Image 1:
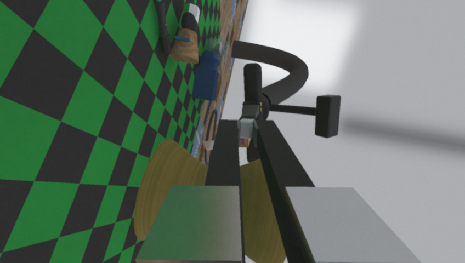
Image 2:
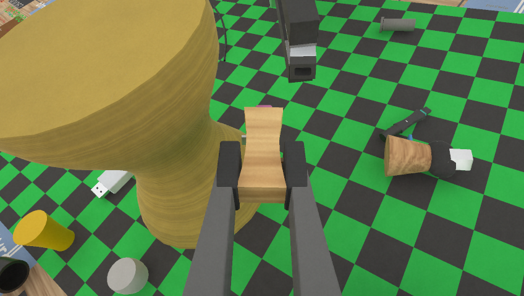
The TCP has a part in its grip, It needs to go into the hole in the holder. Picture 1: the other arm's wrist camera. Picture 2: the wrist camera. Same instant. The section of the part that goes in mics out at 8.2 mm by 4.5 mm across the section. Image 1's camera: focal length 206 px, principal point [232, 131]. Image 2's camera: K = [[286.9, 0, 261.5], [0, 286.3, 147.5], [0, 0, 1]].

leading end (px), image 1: [242, 140]
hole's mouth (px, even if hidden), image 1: [248, 125]
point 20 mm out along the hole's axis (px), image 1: [251, 122]
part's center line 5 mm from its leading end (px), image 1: [243, 139]
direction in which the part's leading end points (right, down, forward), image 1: [-0.21, 0.25, -0.94]
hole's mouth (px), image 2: [302, 71]
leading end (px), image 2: [263, 108]
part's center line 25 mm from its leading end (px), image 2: [262, 145]
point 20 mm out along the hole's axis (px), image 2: [302, 96]
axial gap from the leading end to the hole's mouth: 2.0 cm
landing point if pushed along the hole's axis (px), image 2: [267, 83]
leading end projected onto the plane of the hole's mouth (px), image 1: [239, 145]
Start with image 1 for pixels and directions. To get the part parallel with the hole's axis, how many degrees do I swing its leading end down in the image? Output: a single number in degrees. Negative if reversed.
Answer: -4
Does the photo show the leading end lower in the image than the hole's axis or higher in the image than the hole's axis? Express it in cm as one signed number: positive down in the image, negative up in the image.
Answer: 1.9
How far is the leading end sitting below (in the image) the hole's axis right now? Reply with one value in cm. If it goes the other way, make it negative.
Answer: 1.9
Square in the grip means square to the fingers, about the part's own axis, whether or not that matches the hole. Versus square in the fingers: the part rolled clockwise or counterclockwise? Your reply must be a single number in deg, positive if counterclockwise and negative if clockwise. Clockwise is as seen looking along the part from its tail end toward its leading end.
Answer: 0
